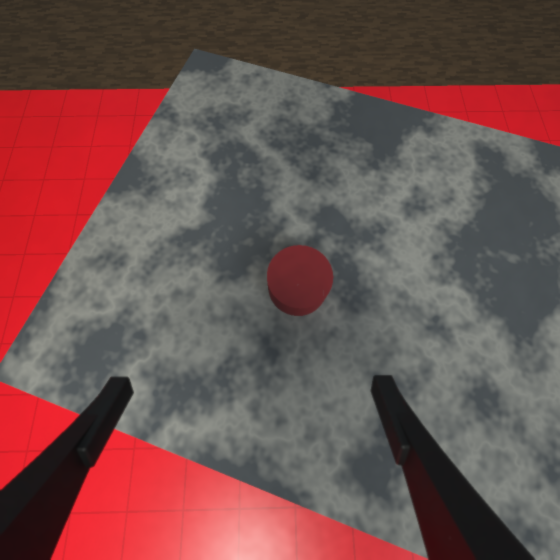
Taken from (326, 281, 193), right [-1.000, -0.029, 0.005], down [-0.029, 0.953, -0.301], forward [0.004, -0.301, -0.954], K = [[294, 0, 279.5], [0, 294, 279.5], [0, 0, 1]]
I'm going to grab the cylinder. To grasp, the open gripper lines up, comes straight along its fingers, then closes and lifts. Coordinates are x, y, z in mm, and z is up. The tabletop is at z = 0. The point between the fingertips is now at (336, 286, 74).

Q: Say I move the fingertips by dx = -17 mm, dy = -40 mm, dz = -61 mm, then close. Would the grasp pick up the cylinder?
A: No.
